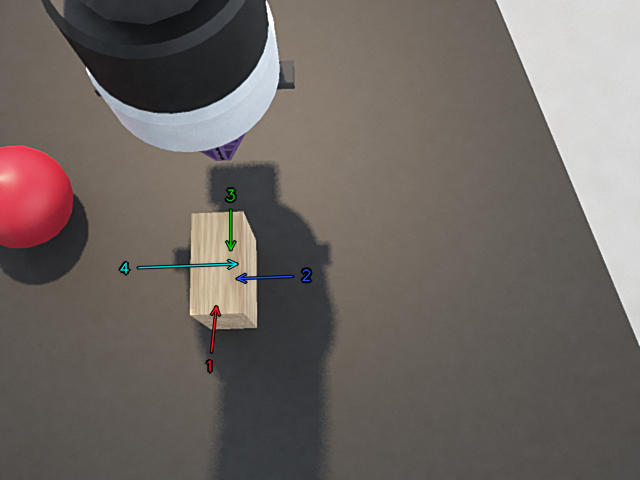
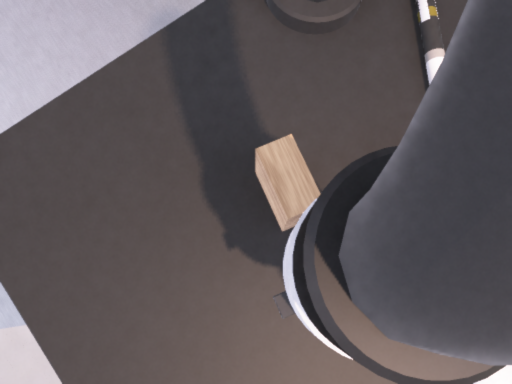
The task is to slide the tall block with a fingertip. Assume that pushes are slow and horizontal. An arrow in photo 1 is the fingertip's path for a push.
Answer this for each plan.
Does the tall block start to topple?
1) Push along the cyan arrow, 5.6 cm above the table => Yes
